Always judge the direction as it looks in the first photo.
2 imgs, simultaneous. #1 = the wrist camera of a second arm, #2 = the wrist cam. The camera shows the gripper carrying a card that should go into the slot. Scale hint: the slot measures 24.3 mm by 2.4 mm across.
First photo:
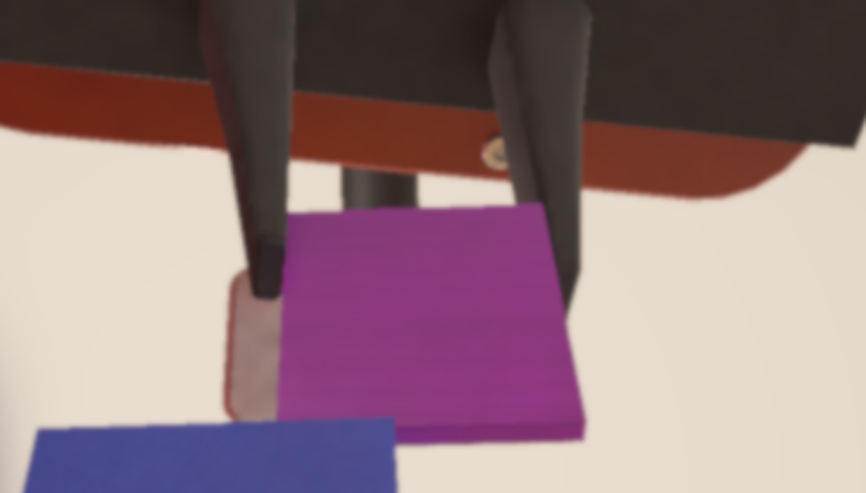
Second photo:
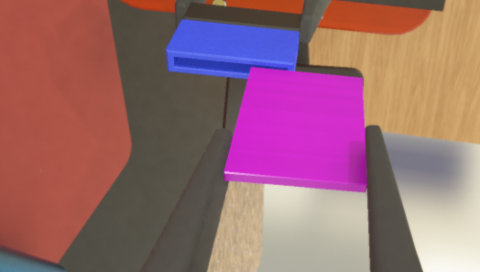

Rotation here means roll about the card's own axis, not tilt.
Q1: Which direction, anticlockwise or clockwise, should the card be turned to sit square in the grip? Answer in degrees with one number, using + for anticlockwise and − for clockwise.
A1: -8.8

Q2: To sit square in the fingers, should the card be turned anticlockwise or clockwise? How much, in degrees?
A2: Clockwise, 8.8 deg

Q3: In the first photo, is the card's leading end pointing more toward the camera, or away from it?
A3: Toward
